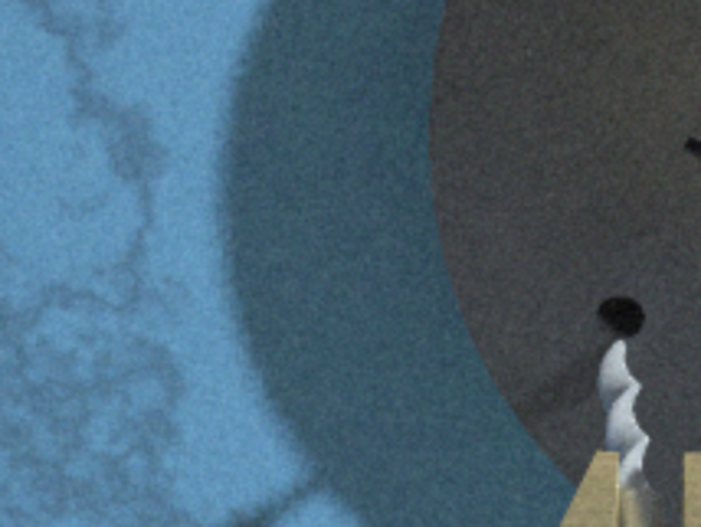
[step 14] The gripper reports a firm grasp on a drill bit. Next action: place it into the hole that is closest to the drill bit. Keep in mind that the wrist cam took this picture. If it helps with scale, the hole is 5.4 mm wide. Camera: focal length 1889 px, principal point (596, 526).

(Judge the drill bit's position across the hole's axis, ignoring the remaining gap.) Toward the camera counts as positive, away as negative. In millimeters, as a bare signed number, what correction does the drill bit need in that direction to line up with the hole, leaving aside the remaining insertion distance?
4.8
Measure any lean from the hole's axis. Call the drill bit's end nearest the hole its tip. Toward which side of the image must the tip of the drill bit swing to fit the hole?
Right
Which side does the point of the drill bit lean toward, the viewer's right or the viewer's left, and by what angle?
The viewer's left, 6°
